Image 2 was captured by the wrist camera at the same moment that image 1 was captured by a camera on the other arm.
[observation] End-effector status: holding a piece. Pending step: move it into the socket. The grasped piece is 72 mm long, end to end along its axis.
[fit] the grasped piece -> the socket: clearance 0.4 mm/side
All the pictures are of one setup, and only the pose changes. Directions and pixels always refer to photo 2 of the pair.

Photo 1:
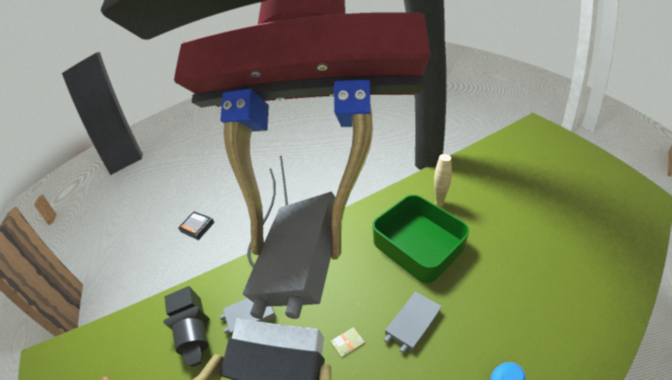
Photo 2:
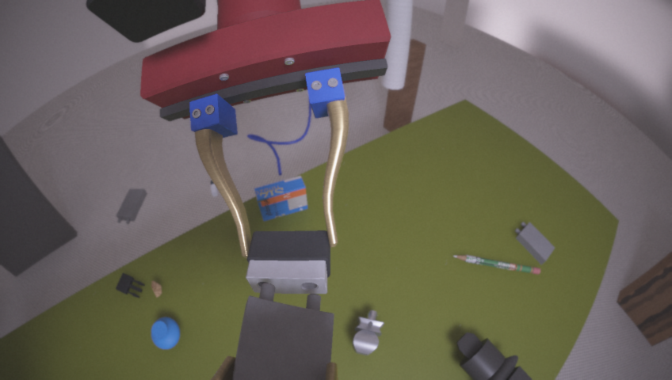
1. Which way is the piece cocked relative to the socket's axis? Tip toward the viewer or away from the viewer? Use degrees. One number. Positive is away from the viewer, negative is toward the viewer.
-7.5
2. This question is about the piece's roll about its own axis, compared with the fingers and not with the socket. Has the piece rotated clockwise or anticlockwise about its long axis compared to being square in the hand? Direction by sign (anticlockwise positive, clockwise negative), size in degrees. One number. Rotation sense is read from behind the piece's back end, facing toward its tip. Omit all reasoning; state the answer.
-24.1
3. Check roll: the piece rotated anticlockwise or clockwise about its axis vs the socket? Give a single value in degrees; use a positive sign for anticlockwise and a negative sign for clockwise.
-24.3
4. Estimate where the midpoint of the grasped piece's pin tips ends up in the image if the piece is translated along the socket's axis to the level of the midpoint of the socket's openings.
(292,282)
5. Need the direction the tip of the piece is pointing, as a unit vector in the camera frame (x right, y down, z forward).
[0.06, -0.75, 0.66]

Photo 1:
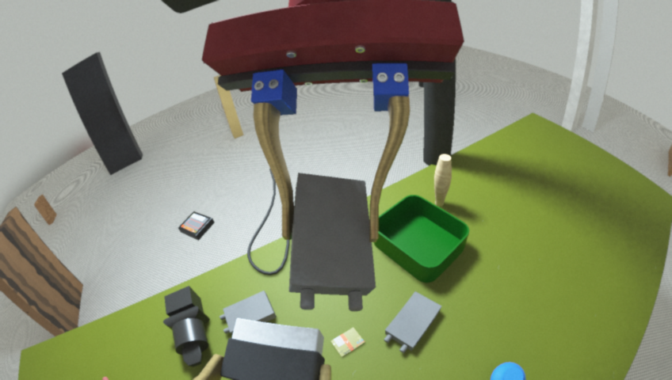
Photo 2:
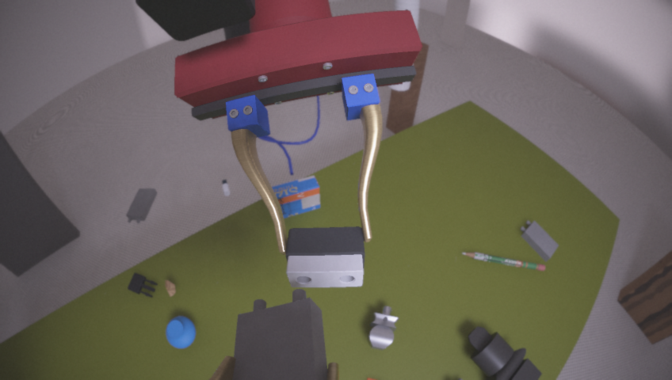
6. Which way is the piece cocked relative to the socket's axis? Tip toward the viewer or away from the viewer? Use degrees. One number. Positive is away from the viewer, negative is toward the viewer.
6.6
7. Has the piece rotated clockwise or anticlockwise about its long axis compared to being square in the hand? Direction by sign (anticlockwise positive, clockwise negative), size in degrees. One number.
18.5
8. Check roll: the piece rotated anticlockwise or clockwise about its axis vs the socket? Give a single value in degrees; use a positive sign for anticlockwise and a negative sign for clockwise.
18.2
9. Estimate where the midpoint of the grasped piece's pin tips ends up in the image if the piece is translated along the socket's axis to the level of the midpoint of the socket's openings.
(281,278)
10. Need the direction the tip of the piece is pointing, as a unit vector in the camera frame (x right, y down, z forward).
[-0.11, -0.58, 0.81]

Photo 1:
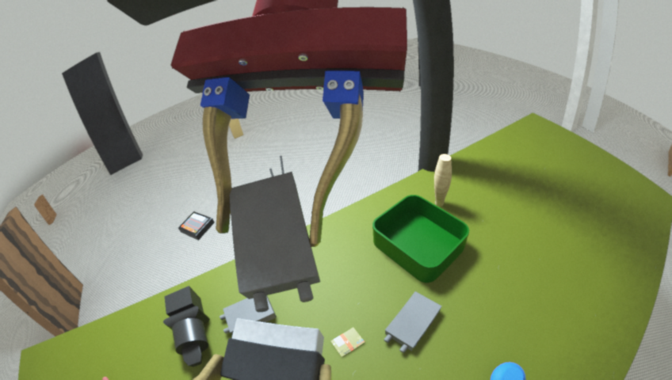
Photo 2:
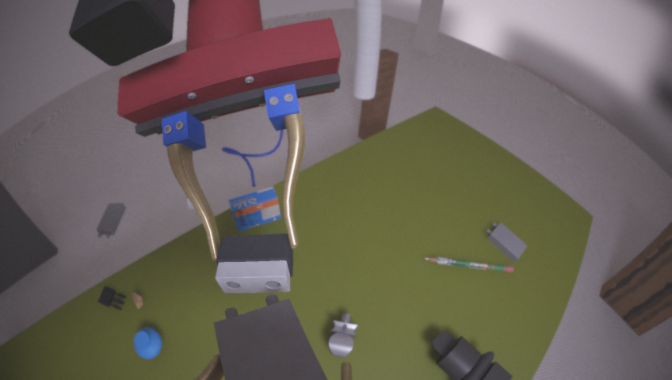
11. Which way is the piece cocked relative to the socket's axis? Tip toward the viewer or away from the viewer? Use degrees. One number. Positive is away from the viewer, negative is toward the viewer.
15.0
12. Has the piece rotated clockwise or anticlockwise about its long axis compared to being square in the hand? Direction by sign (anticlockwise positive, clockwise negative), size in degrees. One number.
2.5
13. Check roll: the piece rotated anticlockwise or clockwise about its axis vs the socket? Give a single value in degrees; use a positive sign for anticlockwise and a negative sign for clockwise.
1.4
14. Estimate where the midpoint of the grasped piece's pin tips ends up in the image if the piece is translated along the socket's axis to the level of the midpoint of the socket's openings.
(252,285)
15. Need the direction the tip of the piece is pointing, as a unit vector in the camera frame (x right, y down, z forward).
[-0.42, -0.45, 0.79]
